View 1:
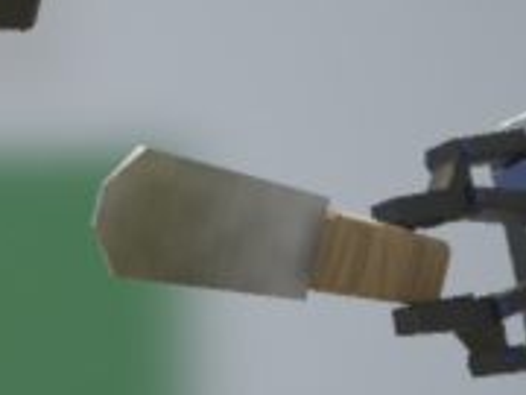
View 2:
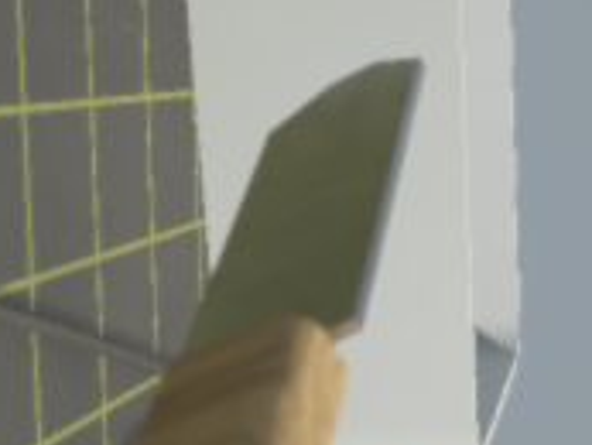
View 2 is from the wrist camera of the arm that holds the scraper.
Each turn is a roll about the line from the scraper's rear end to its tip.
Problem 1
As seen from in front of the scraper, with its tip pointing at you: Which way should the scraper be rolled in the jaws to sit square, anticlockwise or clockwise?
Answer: Anticlockwise
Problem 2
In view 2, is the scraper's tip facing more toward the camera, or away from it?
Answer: Away
